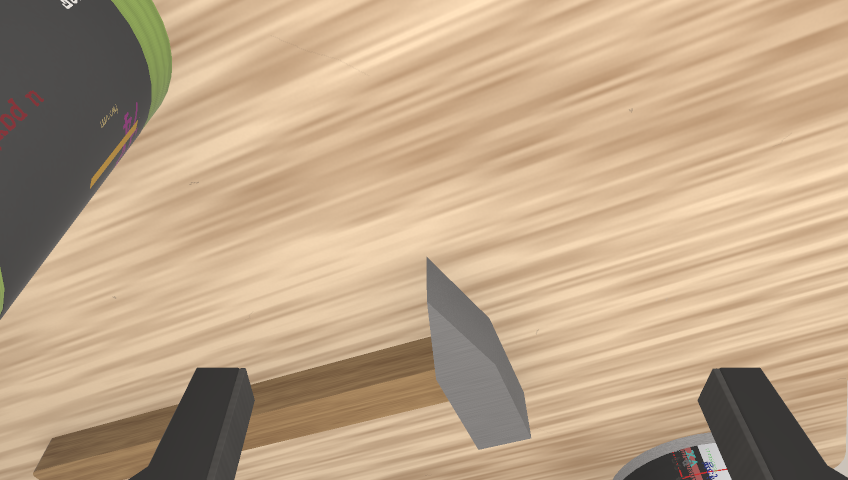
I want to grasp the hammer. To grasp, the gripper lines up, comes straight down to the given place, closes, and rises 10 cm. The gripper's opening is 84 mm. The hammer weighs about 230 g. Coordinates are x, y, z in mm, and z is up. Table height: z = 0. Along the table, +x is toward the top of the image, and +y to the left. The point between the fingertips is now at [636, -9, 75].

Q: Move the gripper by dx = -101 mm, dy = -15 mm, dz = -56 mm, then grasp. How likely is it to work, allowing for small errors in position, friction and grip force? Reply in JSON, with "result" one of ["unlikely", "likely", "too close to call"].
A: {"result": "too close to call"}
